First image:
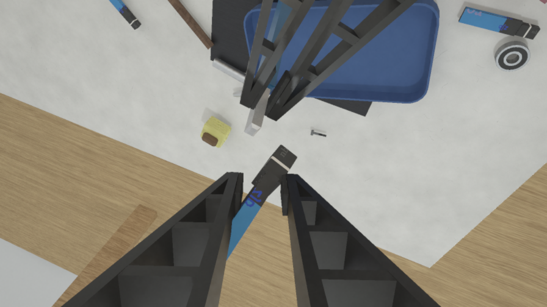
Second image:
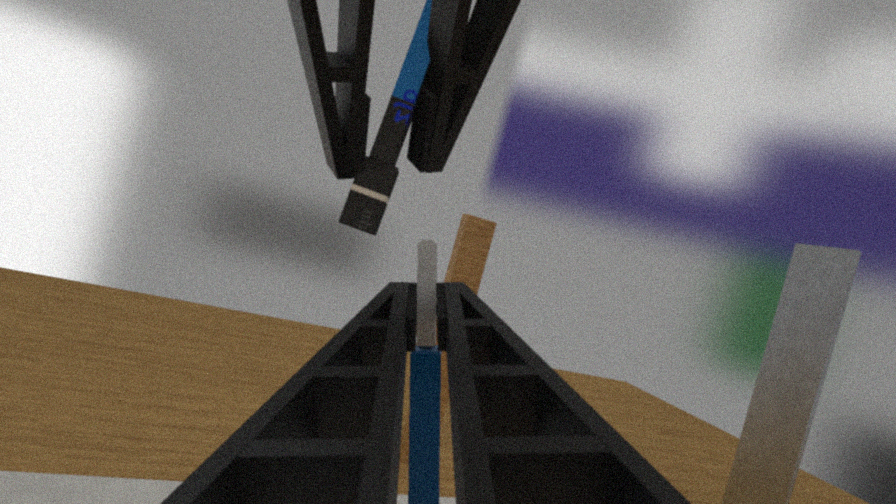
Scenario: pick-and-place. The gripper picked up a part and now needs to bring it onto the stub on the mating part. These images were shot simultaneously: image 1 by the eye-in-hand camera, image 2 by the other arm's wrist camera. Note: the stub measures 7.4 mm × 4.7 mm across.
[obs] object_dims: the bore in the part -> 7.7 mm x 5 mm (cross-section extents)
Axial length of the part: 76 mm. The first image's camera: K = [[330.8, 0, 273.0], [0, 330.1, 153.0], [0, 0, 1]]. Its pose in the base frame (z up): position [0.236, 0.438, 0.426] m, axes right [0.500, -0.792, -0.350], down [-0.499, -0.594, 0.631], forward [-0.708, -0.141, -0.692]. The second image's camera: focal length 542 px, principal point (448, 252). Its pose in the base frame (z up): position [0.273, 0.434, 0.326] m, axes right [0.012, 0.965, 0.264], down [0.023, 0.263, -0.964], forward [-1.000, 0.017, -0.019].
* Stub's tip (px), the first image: (251, 131)
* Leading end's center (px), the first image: (283, 157)
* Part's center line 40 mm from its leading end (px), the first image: (238, 222)
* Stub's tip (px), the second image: (427, 240)
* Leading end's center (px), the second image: (357, 229)
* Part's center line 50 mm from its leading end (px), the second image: (423, 49)
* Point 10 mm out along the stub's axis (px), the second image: (428, 200)
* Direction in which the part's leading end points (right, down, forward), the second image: [-0.34, 0.94, -0.01]
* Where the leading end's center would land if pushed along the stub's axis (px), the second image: (357, 239)
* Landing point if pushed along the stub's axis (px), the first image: (284, 152)
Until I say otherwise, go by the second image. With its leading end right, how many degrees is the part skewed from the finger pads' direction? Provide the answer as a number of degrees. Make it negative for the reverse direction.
-25.7
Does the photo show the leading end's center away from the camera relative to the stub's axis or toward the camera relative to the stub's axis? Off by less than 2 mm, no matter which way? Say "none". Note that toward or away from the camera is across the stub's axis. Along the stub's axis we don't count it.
Away
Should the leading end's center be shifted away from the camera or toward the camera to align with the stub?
Toward
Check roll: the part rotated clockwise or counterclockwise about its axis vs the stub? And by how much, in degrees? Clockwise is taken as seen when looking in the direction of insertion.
Counterclockwise, 4.6°
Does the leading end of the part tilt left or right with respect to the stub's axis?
Left
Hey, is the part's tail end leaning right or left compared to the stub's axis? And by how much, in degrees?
Right, 19.3°
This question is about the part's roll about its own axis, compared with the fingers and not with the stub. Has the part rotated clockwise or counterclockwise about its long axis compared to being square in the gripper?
Clockwise
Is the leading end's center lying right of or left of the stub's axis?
Left
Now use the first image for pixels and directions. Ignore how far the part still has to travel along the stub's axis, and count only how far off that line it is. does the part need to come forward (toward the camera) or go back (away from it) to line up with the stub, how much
forward, 10 mm
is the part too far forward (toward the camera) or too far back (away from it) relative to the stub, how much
too far back, 10 mm
